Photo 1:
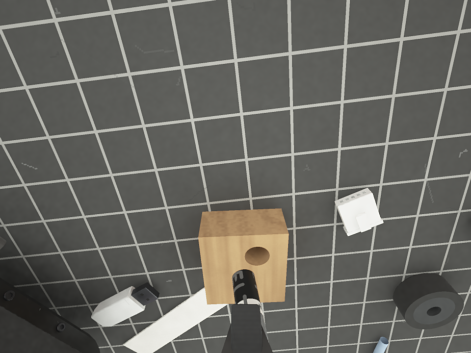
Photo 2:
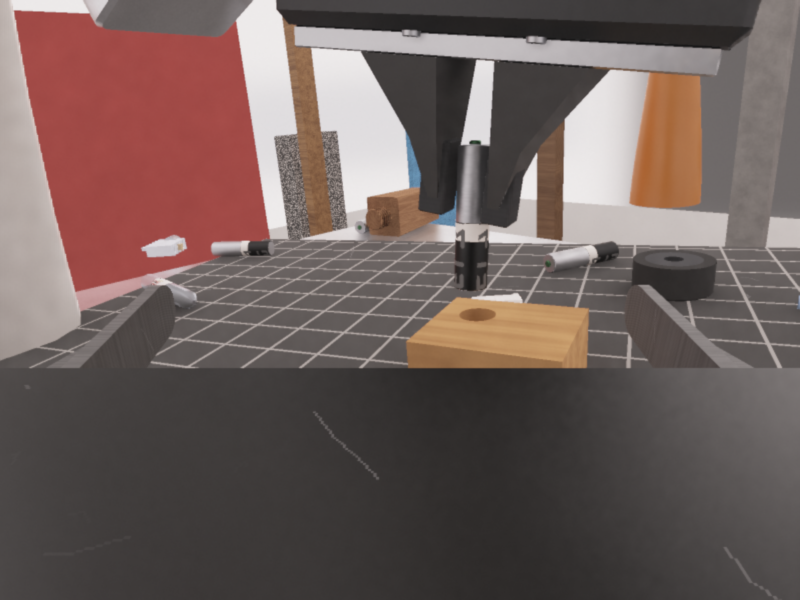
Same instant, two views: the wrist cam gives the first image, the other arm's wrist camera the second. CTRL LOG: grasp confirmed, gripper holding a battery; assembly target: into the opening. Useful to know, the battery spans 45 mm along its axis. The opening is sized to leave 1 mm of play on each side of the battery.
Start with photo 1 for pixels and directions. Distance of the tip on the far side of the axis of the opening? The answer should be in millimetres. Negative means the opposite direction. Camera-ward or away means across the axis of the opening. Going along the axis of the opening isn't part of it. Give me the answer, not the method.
0
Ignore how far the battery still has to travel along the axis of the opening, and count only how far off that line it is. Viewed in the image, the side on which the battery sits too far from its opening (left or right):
Left
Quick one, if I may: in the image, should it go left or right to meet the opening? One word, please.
right
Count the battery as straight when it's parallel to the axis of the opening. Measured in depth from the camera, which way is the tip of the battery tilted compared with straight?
Toward the camera
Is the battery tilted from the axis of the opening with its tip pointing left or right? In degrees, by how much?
left, 5 degrees
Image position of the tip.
(243, 276)
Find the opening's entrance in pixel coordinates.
(257, 256)
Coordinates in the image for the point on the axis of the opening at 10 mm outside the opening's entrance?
(259, 271)
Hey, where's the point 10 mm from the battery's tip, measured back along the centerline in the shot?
(246, 295)
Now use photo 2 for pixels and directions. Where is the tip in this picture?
(470, 287)
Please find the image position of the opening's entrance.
(477, 314)
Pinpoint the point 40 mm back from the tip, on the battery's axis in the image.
(474, 158)
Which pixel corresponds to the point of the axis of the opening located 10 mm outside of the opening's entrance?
(476, 286)
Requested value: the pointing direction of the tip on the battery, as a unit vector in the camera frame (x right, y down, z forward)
[0.00, 0.96, 0.26]
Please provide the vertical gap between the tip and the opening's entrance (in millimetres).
12 mm
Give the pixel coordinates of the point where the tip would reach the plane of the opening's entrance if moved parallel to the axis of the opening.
(471, 322)
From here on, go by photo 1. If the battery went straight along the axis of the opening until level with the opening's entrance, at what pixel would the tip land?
(242, 257)
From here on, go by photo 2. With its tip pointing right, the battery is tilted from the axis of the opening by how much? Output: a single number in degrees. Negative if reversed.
-4
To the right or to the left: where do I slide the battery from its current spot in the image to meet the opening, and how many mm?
To the right, 2 mm
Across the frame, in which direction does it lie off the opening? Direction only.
left
